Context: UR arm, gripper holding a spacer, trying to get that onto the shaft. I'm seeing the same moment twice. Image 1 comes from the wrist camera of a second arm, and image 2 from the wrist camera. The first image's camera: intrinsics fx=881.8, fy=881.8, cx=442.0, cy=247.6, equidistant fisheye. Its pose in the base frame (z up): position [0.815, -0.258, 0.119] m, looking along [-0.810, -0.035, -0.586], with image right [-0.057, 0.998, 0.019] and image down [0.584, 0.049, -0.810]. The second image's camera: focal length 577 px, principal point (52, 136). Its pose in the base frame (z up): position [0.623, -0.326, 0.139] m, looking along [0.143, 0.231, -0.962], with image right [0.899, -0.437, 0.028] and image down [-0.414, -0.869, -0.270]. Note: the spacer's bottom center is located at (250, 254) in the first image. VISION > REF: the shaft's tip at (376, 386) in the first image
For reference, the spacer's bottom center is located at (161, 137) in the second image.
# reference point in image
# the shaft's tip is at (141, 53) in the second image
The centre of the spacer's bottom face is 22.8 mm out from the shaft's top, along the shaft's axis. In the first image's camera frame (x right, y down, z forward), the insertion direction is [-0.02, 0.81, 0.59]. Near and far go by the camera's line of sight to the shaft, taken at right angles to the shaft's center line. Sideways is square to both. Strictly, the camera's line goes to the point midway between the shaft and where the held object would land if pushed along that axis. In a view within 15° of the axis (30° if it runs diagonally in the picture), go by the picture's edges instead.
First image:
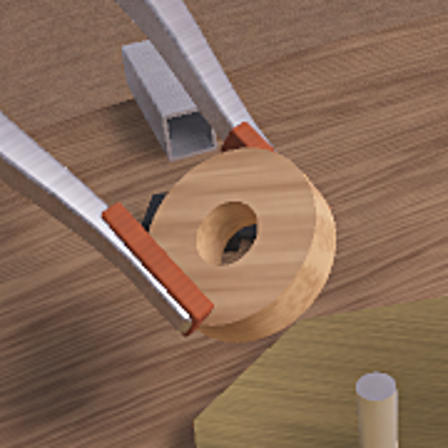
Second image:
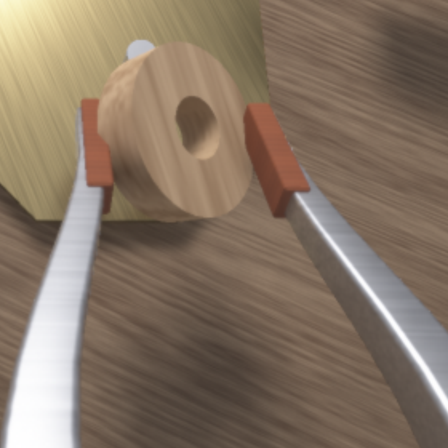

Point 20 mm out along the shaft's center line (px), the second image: (155, 21)
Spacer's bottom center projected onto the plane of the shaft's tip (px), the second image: (144, 160)
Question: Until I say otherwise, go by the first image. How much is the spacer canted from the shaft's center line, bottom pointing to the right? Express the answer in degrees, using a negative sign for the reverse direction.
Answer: 21
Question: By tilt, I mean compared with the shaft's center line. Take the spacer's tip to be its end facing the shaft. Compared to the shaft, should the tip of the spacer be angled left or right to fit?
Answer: Left.
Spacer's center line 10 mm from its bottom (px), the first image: (229, 235)
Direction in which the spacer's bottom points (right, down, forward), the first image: [0.26, 0.40, 0.88]
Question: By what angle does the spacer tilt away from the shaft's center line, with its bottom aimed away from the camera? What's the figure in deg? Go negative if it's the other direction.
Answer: 27
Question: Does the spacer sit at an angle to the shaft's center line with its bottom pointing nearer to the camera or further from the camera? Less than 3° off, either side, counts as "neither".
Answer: Further
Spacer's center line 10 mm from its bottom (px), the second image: (193, 128)
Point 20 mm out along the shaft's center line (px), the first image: (373, 315)
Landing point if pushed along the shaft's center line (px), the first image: (261, 333)
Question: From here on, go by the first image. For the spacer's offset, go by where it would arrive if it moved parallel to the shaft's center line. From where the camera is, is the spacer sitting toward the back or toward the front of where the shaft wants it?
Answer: back
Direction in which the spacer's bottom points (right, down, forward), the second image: [-0.58, 0.21, 0.79]
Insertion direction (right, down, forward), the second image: [-0.03, 0.27, 0.96]
